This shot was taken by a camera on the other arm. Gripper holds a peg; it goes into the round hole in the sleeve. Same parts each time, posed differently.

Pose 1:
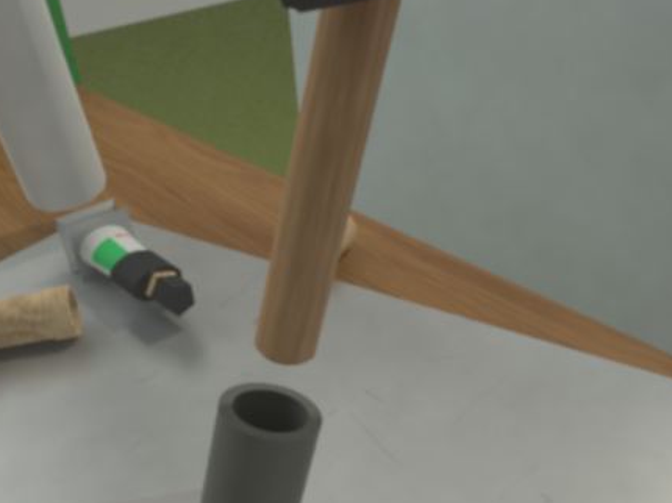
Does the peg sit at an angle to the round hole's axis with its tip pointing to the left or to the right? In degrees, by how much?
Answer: 0°
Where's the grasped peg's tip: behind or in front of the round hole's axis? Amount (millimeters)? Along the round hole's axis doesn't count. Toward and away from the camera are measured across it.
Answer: 0.0 mm
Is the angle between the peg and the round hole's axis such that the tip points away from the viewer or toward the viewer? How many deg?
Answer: 0°
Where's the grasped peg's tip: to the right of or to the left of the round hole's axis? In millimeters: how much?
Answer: 0.0 mm
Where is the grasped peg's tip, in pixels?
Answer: [283, 353]

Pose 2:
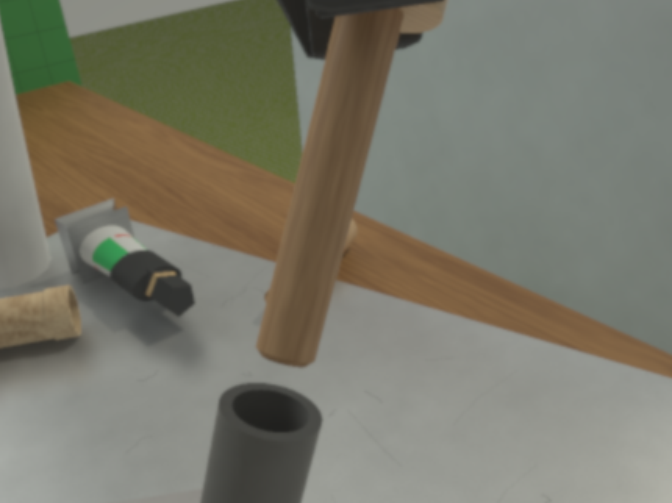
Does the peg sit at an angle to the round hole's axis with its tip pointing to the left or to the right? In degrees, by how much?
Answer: left, 2°
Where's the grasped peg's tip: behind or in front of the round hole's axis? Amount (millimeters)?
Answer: behind, 1.6 mm
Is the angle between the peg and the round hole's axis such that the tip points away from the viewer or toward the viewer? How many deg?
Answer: toward, 17°
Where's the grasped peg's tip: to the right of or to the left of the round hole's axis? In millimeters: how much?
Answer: right, 0.3 mm
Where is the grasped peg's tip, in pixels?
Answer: [283, 360]

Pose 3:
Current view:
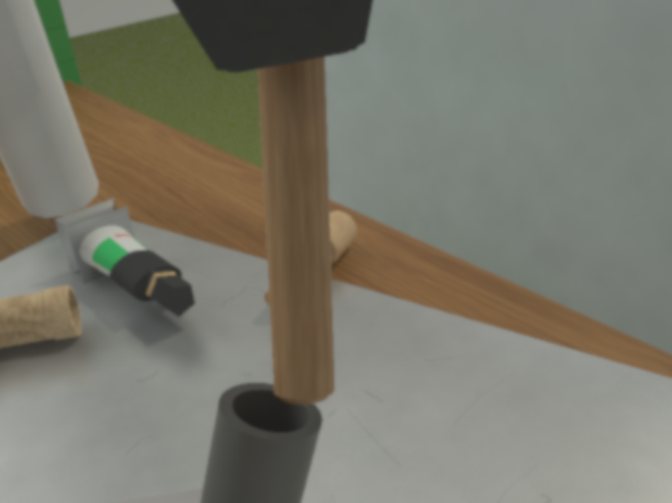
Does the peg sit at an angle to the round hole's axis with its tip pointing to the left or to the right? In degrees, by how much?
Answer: right, 15°
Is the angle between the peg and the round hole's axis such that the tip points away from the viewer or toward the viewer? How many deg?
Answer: toward, 12°
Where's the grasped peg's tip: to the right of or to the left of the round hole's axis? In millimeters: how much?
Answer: right, 4.6 mm
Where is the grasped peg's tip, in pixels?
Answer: [304, 397]

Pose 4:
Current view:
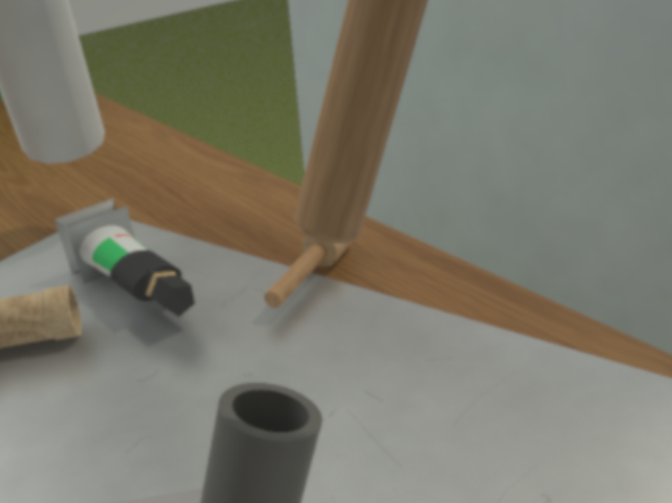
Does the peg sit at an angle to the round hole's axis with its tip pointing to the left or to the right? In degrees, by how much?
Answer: left, 2°
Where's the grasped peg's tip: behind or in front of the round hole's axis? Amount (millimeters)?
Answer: in front, 0.1 mm
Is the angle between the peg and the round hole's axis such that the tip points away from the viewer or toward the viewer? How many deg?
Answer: 0°
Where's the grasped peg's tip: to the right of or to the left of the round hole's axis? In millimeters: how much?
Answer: right, 2.0 mm
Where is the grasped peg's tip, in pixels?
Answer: [325, 233]

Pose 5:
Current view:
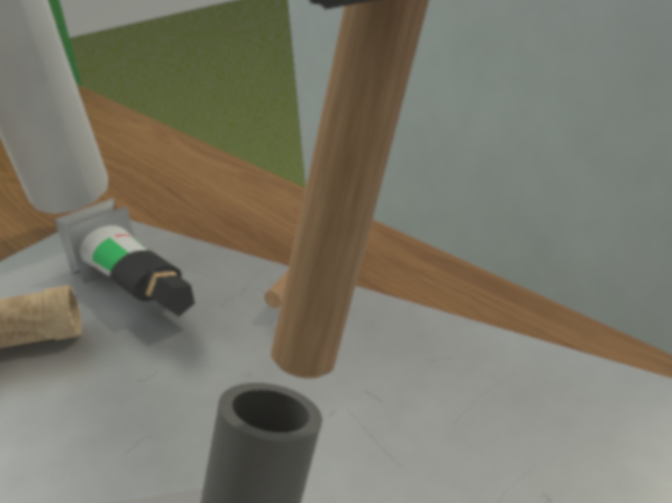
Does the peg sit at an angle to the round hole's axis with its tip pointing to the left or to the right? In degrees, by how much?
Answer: 0°
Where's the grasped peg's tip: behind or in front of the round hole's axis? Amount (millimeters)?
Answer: in front, 4.6 mm
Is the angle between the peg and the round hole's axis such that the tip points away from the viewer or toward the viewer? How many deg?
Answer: 0°
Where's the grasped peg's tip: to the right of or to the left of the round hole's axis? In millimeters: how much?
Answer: right, 2.9 mm
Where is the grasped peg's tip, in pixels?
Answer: [301, 365]

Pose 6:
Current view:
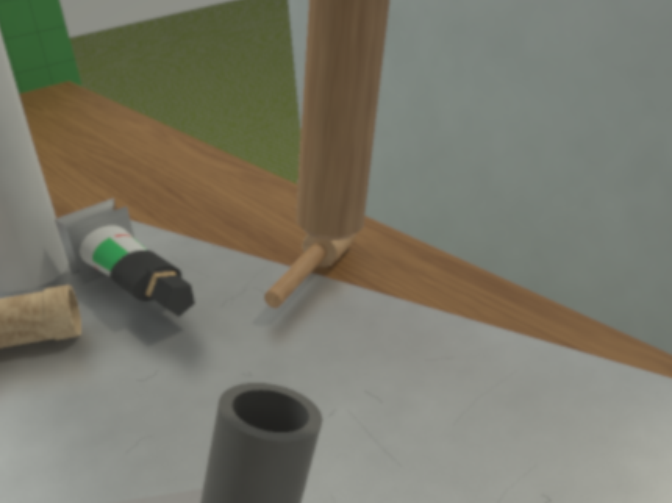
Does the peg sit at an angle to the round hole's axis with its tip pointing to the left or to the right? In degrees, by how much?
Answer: right, 8°
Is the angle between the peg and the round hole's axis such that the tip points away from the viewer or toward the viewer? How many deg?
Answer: away, 8°
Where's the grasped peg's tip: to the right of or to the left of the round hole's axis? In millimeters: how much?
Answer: right, 2.4 mm
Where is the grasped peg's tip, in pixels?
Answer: [329, 229]

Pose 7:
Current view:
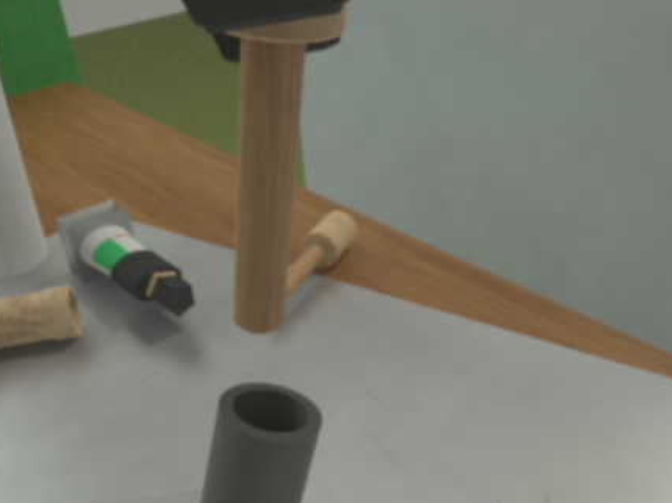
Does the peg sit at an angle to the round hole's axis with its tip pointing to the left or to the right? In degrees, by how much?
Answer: right, 6°
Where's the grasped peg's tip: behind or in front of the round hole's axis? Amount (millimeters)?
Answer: behind, 25.6 mm
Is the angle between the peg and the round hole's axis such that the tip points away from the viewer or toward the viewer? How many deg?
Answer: away, 11°
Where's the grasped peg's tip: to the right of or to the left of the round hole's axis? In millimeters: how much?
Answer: left, 5.1 mm
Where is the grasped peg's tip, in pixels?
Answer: [258, 322]

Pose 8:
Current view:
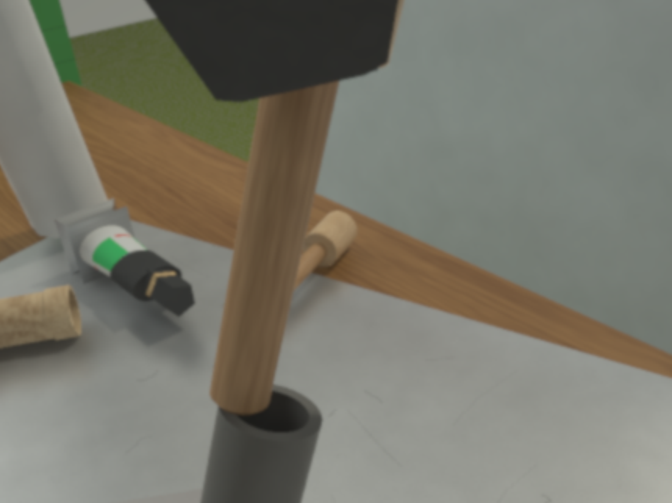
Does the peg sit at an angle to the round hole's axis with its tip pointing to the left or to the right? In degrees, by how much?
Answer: 0°
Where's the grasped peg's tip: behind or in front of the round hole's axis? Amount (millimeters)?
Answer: behind, 0.1 mm
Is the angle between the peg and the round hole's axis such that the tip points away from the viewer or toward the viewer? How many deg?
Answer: away, 2°
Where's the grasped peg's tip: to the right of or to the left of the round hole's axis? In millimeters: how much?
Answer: left, 5.2 mm
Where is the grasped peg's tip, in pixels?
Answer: [238, 401]
